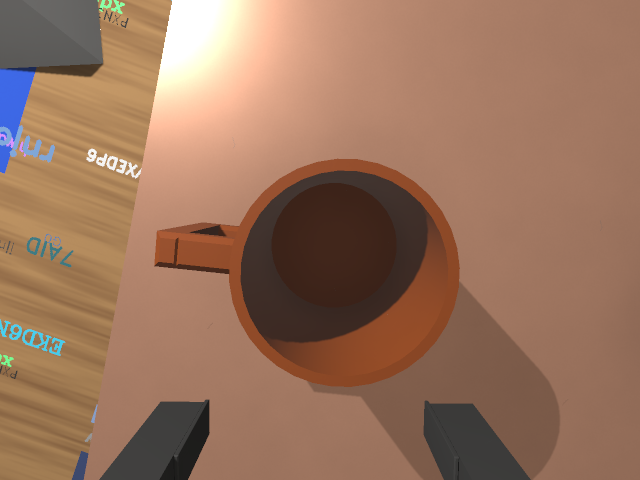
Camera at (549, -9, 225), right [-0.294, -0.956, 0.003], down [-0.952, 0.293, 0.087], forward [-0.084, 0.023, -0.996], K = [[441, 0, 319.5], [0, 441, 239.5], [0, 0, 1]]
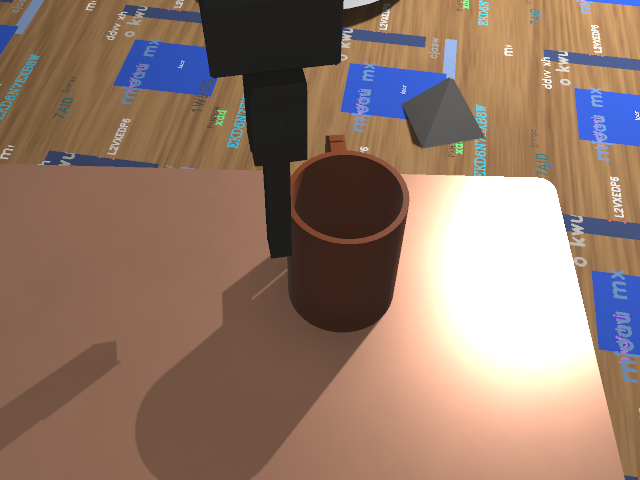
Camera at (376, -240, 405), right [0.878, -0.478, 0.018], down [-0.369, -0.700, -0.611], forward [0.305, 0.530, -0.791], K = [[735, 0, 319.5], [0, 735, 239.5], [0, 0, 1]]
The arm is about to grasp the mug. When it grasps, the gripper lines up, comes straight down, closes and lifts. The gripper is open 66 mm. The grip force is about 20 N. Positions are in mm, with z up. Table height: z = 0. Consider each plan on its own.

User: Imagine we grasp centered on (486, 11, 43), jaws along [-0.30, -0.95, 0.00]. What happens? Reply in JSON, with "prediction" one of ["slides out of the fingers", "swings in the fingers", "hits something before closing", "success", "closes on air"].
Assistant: {"prediction": "closes on air"}

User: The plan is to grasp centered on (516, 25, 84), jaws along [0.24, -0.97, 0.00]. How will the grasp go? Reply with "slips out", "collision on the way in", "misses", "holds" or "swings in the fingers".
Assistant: holds

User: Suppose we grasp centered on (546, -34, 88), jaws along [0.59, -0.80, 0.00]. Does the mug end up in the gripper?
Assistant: Yes
